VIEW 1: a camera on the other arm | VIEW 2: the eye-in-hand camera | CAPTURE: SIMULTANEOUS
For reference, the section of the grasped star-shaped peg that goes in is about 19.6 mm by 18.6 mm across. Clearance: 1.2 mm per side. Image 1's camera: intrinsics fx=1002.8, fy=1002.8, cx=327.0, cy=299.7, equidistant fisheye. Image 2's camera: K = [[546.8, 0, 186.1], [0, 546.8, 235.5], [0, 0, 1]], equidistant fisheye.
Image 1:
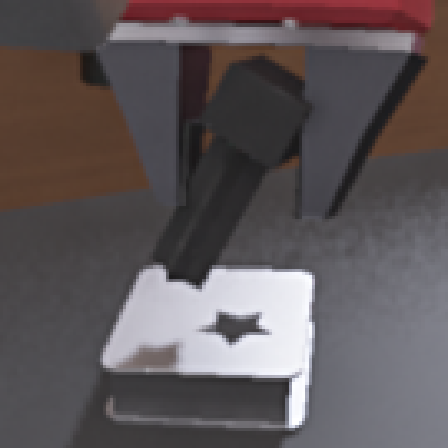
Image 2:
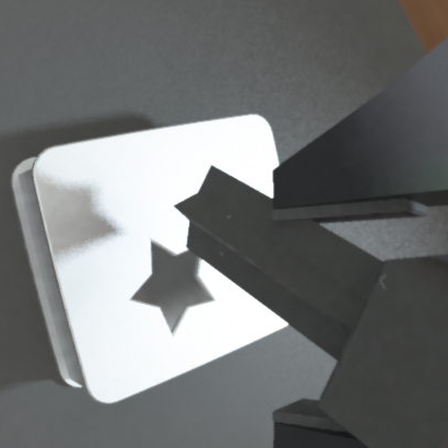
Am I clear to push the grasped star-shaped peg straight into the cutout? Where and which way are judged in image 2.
No. Swing the grasped star-shaped peg's tail end 26° up in the image and 8° towards the camera, pivoting on its tip. Twist it 15° counterclockwise, as seen from its tail end. Shift the grasped star-shaped peg 18 mm down in the image and 2 mm away from the camera. Then slide it straight in.

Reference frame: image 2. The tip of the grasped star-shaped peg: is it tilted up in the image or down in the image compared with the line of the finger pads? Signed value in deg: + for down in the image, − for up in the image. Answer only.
-29
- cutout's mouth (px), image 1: (235, 326)
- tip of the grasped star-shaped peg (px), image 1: (179, 271)
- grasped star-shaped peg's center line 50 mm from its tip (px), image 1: (251, 138)
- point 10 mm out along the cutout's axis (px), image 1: (234, 298)
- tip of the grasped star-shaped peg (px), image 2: (208, 207)
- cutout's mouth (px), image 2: (175, 283)
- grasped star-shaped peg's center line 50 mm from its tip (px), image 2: (392, 326)
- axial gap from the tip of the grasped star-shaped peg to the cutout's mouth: 17 mm
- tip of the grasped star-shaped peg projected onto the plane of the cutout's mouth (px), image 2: (168, 211)
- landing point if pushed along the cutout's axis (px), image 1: (181, 320)
